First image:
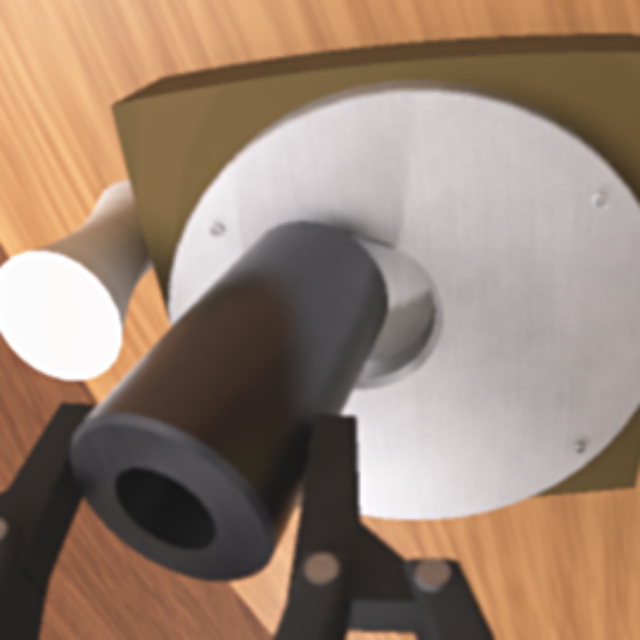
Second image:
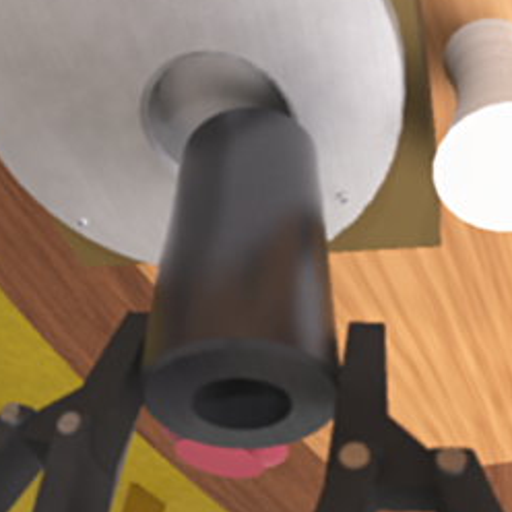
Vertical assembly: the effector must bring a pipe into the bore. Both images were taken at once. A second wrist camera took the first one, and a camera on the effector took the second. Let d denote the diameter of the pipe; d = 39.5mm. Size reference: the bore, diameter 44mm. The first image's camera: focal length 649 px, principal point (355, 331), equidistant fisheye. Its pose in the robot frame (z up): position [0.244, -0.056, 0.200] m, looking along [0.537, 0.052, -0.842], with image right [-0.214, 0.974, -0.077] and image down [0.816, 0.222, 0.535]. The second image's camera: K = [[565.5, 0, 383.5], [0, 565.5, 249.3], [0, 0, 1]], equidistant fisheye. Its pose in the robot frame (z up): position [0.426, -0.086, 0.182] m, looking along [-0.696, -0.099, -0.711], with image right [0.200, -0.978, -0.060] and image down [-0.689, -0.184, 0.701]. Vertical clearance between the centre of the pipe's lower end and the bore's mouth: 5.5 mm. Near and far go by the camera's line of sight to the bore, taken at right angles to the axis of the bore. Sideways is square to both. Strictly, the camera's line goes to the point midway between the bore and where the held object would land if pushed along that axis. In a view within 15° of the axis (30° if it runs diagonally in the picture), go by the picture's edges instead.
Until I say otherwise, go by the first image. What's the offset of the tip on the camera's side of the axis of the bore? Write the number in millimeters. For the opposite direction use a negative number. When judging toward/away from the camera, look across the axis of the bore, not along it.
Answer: 8.2
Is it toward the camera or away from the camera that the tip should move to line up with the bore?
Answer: away
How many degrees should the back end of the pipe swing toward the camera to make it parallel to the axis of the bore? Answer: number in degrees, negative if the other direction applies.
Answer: 3
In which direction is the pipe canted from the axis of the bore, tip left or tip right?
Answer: right
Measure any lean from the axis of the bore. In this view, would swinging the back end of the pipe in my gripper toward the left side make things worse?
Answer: Yes
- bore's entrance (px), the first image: (353, 318)
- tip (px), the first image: (312, 293)
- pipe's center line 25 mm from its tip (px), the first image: (275, 346)
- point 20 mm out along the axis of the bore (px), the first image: (346, 361)
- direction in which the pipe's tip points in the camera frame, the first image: [0.28, -0.52, 0.81]
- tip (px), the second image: (250, 167)
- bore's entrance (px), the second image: (216, 127)
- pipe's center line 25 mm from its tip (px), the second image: (246, 226)
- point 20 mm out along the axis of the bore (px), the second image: (194, 169)
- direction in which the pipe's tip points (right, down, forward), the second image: [-0.14, -0.69, 0.71]
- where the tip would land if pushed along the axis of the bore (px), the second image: (254, 156)
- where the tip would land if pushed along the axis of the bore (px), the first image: (315, 283)
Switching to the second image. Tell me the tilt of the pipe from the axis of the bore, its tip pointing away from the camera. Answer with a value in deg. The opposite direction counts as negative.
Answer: 6
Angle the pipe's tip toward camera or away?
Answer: toward
